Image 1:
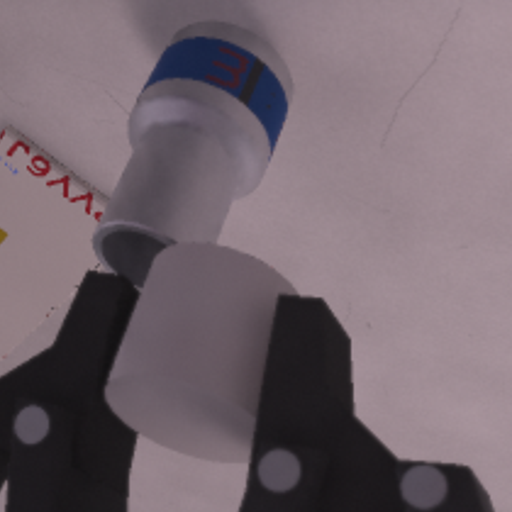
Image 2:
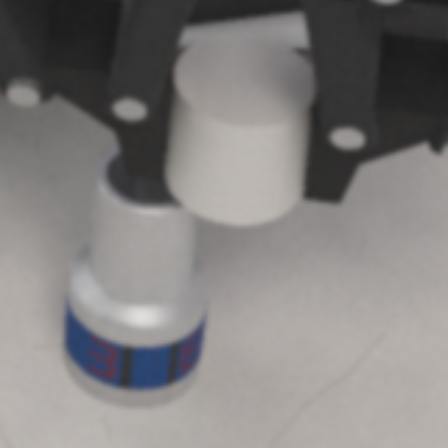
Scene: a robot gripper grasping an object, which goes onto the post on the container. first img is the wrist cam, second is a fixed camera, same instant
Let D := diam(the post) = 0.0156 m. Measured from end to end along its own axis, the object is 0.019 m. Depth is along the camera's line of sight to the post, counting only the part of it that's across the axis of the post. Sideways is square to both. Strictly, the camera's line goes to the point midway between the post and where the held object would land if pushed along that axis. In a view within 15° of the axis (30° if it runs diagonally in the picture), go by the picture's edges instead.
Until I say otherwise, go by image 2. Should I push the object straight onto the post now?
No. Move the object 12 mm left and 1 mm farther from the camera. Then push it straight on.
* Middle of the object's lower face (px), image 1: (228,291)
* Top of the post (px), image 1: (145,263)
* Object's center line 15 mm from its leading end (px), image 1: (196,392)
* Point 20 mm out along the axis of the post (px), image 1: (95,389)
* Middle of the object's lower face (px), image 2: (233,178)
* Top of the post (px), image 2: (148,175)
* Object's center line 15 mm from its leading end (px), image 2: (242,101)
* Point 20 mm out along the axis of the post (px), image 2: (158,71)
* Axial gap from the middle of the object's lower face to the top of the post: 3 mm
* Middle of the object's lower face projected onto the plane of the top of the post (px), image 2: (232,190)
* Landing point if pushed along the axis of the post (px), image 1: (233,276)
